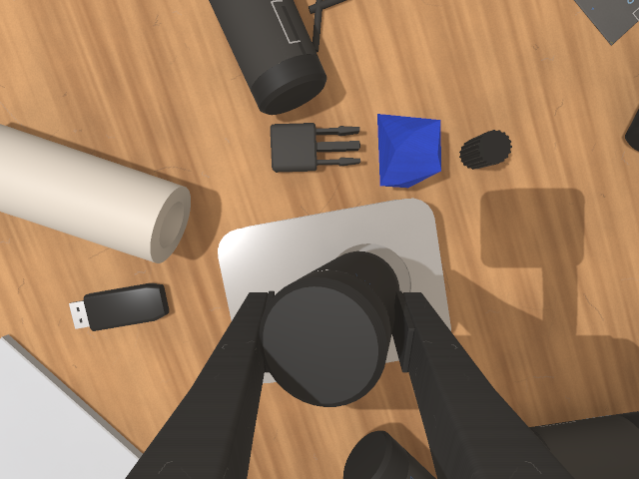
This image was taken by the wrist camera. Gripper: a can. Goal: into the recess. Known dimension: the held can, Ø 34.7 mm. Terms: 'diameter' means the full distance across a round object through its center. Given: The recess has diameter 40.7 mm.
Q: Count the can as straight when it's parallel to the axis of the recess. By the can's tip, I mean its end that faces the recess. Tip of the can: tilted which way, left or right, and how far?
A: 15° to the right
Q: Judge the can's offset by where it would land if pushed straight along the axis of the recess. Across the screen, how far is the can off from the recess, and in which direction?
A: 5 mm to the left
